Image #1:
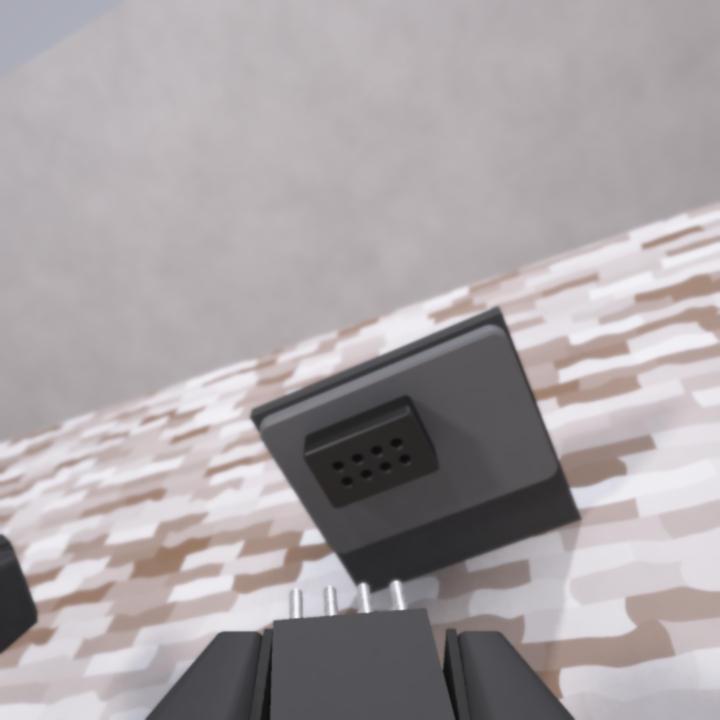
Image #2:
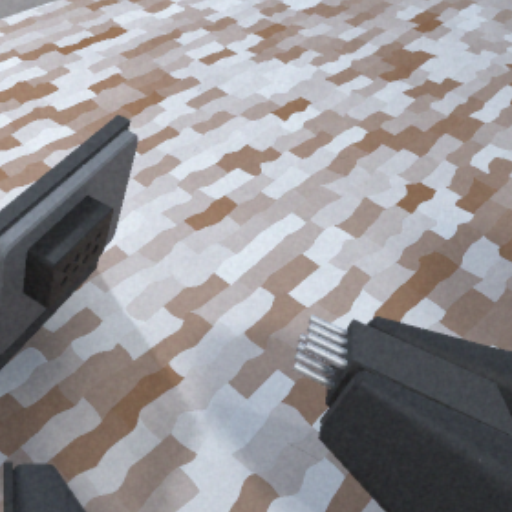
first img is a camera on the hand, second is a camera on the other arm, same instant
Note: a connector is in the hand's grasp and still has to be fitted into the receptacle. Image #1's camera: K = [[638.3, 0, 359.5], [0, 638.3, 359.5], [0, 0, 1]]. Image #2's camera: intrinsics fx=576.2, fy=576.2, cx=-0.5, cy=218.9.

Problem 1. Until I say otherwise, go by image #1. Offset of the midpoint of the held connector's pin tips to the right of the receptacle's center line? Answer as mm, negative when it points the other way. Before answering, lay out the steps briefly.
Tip at [346, 602], receptacle at [371, 463]
Gap along the axis ≈ 54.4 mm
Pushed straight in, it lands at [345, 416]
Its miss has a component of 24.3 px left
Scale that way ≈ 4.27 px/mm
Offset = 24.3 / 4.27 = 5.7 mm
Answer: -5.7

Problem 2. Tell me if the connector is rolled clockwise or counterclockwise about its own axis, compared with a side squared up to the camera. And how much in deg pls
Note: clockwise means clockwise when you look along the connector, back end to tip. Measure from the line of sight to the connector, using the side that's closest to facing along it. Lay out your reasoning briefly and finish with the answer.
Across its tip, its midline runs from [291, 606] to [400, 598]
Square to the camera, that would run from [291, 609] to [400, 595]
So it's rolled about 4° clockwise
Answer: clockwise, 4°

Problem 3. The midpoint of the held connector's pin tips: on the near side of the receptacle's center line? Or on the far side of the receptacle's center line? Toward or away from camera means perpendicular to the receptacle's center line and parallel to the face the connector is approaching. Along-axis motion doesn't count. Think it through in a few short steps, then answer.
Image #1: tip at [346, 602], receptacle at [371, 463]
Image #2: tip at [302, 341], receptacle at [81, 258]
Let g be the gap along the axis, d the offset away from image #1's camera, and s the offset to the right in image #1
s ≈ -5.7 mm
In image #1 it looks 20.8 mm out along the axis: 0.58 g + 0.81 d + 0.03 s = 20.8
In image #2 it looks 48.7 mm out along the axis: 0.96 g + 0.14 d + 0.26 s = 48.7
Solving: g = 54.2 mm, d = -12.9 mm
Answer: near side

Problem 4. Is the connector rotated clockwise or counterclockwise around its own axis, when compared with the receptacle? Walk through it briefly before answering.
Across its tip, its midline runs from [291, 606] to [400, 598]
Matched to the receptacle, that would run from [297, 623] to [396, 581]
So it's rolled about 25° clockwise
Answer: clockwise

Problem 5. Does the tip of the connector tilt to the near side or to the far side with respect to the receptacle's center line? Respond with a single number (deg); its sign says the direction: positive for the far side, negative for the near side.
2

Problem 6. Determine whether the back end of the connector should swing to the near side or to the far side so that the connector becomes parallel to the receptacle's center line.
far side

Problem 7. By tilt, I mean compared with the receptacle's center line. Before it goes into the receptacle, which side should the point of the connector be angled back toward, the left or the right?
It should be angled back toward the right.
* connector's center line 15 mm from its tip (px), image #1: [355, 687]
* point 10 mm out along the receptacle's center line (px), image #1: [373, 489]
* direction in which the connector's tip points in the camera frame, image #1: [-0.10, -0.40, 0.91]
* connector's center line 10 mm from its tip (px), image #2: [352, 365]
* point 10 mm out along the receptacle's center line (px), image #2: [112, 277]
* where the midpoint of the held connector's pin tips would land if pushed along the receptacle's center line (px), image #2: [88, 221]

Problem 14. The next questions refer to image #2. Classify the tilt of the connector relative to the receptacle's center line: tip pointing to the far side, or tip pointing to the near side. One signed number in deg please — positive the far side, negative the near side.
-3

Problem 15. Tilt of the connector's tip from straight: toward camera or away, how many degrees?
Toward, 3°
